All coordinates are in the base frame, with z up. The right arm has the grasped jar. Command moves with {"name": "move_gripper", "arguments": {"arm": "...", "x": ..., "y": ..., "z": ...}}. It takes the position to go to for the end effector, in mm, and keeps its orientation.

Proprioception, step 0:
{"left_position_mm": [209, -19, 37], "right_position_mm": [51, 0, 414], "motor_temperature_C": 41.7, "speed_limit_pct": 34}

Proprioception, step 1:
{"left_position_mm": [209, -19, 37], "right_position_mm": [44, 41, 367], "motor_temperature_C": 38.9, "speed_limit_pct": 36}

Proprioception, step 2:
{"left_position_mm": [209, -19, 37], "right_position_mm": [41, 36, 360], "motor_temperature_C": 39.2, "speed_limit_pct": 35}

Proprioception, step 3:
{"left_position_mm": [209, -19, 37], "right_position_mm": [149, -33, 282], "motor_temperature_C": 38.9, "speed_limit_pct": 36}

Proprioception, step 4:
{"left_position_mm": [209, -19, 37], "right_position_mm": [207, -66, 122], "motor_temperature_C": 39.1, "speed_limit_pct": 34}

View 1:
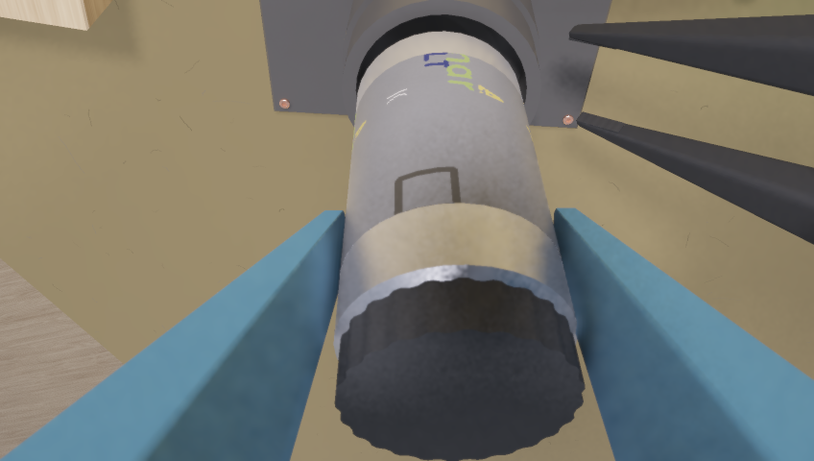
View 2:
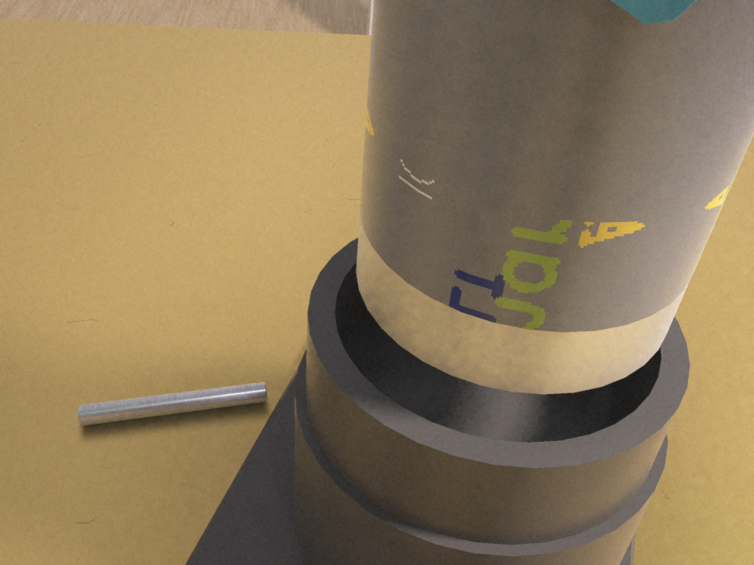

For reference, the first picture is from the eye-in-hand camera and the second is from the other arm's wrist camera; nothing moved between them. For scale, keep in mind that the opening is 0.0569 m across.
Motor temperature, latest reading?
39.1 C
